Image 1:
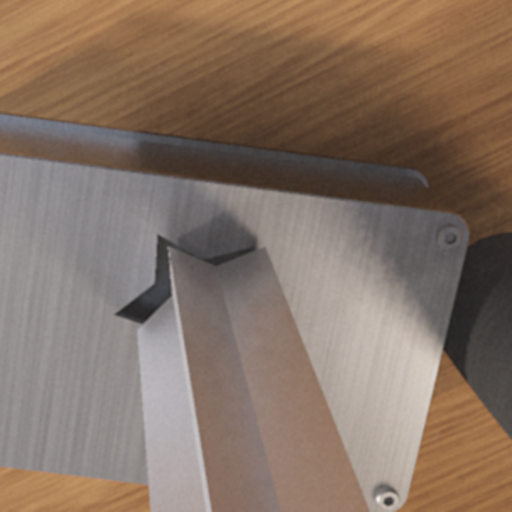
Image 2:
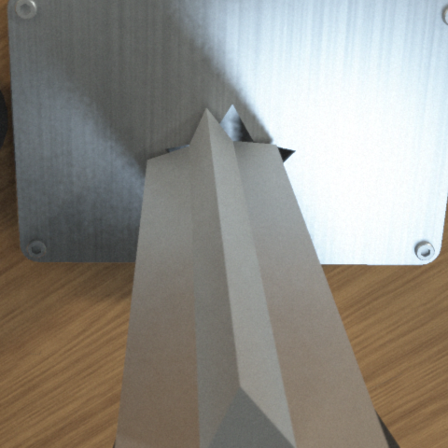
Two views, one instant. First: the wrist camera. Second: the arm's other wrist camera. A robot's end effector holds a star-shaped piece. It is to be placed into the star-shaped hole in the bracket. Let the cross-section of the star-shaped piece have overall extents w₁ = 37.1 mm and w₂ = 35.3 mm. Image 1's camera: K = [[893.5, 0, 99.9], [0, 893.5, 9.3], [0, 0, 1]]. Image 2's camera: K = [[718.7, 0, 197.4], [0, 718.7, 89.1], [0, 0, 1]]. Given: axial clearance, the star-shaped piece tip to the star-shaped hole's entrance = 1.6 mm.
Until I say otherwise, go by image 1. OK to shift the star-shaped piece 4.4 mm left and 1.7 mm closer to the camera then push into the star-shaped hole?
No. Turn the star-shaped piece 8° clockwise, as seen from its tail end. Then make that move, and guide it straight in.
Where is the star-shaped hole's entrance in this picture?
(195, 301)
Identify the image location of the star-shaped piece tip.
(215, 307)
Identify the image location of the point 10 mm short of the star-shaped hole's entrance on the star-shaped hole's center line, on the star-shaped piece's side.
(199, 324)
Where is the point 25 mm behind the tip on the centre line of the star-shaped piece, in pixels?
(230, 369)
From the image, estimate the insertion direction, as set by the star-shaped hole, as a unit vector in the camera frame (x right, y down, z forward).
[0.00, -0.20, 0.98]
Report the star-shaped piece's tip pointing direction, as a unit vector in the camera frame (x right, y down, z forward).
[0.00, -0.20, 0.98]
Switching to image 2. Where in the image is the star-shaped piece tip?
(214, 171)
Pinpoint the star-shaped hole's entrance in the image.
(230, 169)
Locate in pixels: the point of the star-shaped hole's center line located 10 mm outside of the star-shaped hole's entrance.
(232, 183)
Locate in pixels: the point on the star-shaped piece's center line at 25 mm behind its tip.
(218, 209)
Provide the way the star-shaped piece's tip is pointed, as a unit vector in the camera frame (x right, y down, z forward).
[-0.03, -0.28, 0.96]
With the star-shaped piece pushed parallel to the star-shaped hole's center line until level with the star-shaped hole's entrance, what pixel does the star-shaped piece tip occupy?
(213, 169)
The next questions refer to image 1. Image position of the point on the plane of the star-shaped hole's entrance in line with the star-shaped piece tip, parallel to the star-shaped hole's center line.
(214, 304)
